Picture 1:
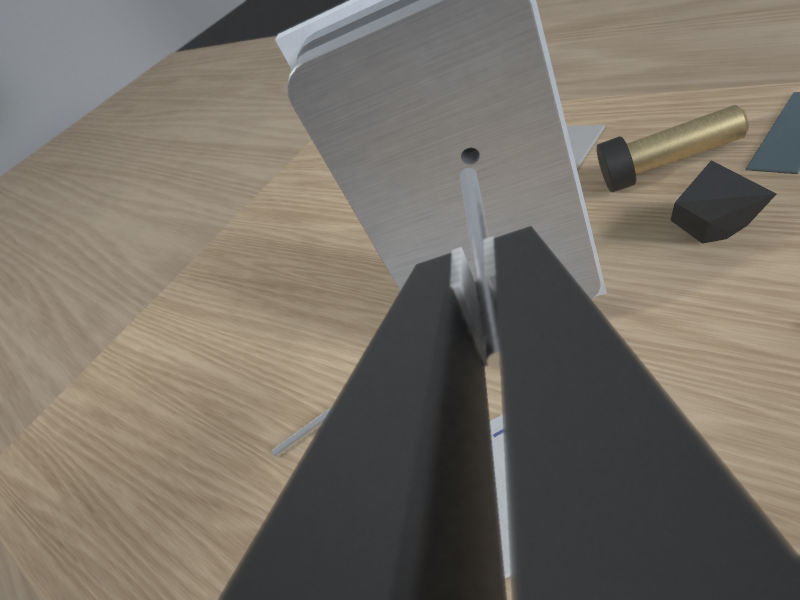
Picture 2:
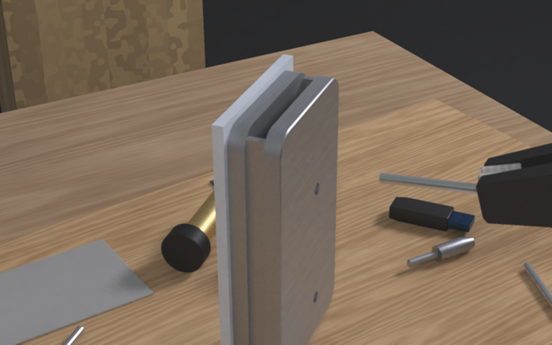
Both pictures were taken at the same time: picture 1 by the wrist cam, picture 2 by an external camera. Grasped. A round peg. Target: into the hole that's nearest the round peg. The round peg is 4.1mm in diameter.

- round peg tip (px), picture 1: (468, 175)
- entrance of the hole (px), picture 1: (470, 156)
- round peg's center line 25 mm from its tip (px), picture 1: (478, 233)
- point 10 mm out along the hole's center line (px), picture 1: (472, 174)
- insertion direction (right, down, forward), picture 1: [0.03, -0.70, 0.72]
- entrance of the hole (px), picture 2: (317, 189)
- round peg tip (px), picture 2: (380, 177)
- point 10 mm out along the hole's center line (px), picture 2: (340, 193)
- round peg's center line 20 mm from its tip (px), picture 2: (430, 183)
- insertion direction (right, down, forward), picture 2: [-0.93, -0.17, 0.33]
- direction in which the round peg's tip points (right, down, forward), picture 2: [-0.94, -0.11, 0.32]
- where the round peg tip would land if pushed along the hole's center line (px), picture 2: (318, 166)
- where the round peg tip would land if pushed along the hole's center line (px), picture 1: (462, 124)
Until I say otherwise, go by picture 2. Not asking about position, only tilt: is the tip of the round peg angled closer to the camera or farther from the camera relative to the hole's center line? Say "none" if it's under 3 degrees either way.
none
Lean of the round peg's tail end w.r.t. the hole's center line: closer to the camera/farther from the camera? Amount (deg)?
1 degree farther
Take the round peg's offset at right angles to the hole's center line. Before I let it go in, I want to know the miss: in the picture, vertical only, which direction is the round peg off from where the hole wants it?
Up
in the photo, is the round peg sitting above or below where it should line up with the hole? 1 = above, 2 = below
1
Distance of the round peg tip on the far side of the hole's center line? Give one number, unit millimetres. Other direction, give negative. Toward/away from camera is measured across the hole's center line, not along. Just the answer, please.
-4.2
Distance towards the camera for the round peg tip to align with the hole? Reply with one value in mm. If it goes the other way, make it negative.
-4.2
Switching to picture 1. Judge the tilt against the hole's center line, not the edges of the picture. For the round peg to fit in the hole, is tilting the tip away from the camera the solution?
No
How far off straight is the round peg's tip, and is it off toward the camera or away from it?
3°, away from the camera
